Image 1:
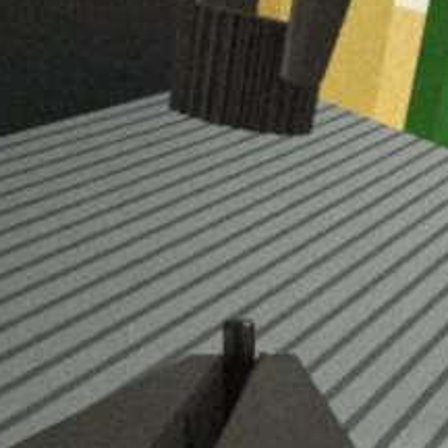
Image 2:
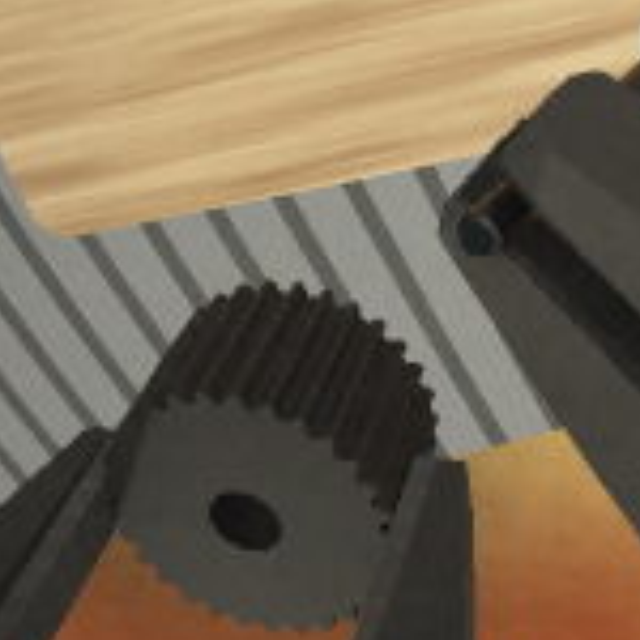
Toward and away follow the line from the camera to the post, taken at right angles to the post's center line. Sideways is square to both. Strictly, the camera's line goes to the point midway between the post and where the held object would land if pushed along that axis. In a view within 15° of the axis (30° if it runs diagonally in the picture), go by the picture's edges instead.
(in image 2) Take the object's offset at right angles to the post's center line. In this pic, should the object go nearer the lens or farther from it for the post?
Farther
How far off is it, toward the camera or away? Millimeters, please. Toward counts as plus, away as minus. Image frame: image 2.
+1.2 mm
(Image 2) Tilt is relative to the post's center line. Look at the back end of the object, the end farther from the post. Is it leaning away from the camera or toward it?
Toward it
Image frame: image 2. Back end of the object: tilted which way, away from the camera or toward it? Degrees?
Toward the camera, 12°
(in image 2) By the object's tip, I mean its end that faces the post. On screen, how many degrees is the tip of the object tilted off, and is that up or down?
13°, up
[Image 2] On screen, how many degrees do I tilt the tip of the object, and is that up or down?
13°, down
